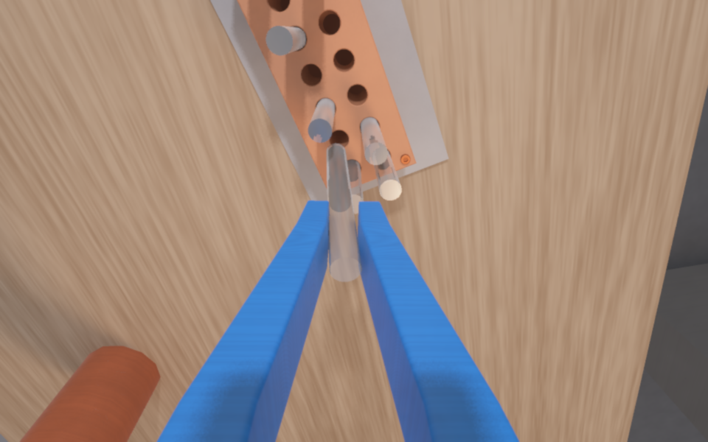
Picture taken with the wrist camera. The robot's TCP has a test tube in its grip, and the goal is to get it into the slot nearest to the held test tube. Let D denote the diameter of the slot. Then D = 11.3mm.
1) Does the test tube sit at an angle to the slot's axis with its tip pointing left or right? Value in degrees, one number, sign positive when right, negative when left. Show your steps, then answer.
Tip at (336, 152)
50 mm back along its center line: (339, 199)
If it were straight, that would be at (333, 186)
The difference has a component of 6.5 px right
At about 2.38 px/mm, that's 6.5 / 2.38 = 2.7 mm
Its rear end leans asin(2.7 / 50) = 3° that way, so its tip points left
Final answer: -3

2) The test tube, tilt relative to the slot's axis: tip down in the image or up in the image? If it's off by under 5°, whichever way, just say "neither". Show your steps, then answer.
Tip at (336, 152)
50 mm back along its center line: (339, 199)
If it were straight, that would be at (333, 186)
The difference has a component of 13.2 px down in the image
At about 2.2 px/mm, that's 13.2 / 2.2 = 6.0 mm
Its rear end leans asin(6.0 / 50) = 7° that way, so its tip points up in the image
Final answer: up

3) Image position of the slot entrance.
(339, 139)

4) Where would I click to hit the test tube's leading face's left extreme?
(327, 152)

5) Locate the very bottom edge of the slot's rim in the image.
(339, 149)

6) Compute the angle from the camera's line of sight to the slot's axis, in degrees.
15

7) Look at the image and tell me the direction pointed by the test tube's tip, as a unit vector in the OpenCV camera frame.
[-0.07, -0.56, 0.83]

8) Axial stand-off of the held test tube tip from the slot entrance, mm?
Can't tell exactly from nearly end-on: roughly 1 to 25 mm. A side view would settle it.

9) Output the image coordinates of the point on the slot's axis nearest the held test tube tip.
(338, 149)

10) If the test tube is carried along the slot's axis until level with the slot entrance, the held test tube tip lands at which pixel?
(336, 141)
